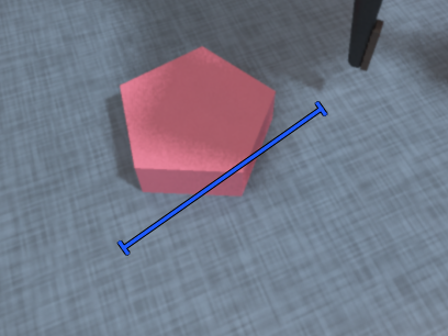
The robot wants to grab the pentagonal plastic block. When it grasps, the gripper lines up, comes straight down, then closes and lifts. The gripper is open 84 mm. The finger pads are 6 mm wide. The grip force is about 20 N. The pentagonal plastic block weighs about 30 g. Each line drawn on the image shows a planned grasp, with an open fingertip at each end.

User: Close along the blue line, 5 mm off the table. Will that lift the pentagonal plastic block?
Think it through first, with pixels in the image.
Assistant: Open fingertips: (123, 247) and (321, 108)
Way in: clear.
The fingers overlap it by 12 mm from their tips.
They meet a corner or a slope.
That's too steep for friction to hold.
Answer: No
